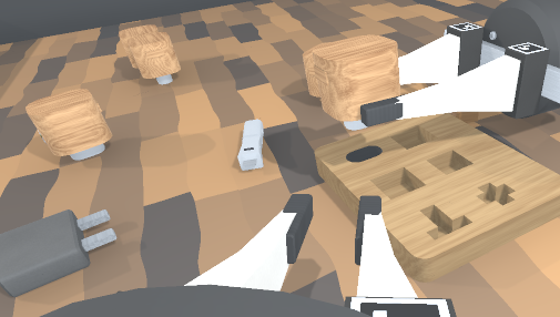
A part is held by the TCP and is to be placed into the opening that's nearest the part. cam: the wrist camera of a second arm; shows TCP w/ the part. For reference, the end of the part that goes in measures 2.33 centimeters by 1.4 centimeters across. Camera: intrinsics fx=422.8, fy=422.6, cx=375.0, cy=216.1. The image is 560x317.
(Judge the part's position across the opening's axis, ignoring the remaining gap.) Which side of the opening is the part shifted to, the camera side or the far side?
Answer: The camera side, 4.2 mm.
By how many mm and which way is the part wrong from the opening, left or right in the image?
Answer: 1.8 mm right
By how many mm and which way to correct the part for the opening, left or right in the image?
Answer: 1.8 mm left
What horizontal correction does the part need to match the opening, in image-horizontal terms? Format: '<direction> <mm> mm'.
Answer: left 1.8 mm
